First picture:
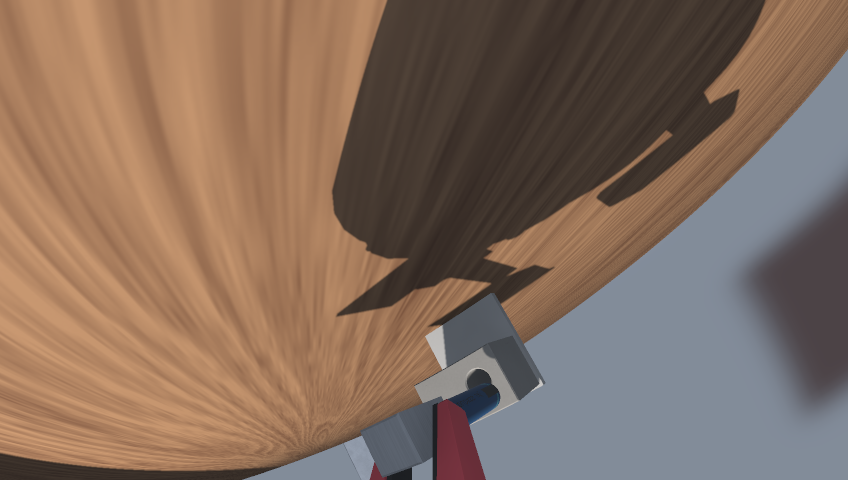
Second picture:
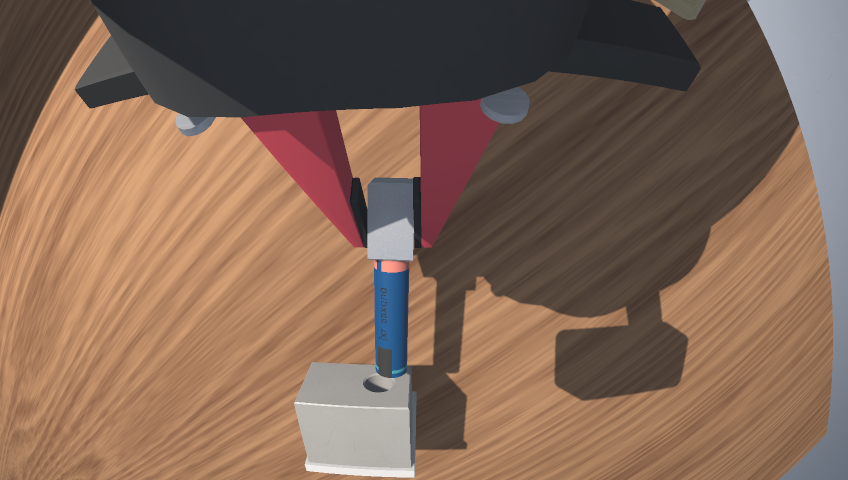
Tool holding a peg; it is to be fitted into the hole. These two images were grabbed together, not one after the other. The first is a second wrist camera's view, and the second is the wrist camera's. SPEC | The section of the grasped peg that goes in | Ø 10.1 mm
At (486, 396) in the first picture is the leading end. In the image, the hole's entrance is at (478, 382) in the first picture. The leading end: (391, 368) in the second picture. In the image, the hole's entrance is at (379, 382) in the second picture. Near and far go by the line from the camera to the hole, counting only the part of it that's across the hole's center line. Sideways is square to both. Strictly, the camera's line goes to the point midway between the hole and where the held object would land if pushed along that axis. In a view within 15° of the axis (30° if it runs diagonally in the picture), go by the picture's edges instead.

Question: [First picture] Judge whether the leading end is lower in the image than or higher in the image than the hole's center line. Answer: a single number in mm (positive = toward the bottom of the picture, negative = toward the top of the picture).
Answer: +6

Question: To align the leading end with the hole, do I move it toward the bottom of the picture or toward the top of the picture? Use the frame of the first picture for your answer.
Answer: Up

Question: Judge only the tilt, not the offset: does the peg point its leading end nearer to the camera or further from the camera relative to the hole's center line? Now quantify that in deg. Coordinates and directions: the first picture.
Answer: Further, 2°

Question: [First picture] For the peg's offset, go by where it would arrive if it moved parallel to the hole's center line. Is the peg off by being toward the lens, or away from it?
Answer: Toward the lens, 5 mm.

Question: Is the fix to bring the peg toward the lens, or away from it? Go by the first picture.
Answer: Away from the lens, 5 mm.

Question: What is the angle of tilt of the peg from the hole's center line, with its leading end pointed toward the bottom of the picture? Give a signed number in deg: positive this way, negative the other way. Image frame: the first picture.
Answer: +1
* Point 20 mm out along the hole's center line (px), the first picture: (455, 393)
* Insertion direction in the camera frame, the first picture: [0.51, 0.13, 0.85]
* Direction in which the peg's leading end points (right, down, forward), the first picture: [0.49, 0.16, 0.85]
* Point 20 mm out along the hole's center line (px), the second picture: (375, 333)
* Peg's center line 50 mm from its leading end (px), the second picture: (392, 215)
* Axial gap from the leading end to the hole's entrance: 10 mm
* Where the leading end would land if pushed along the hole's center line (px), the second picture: (392, 393)
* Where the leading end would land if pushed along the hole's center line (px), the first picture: (497, 390)

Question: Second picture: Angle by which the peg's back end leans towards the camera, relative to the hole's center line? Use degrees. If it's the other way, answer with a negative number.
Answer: -1
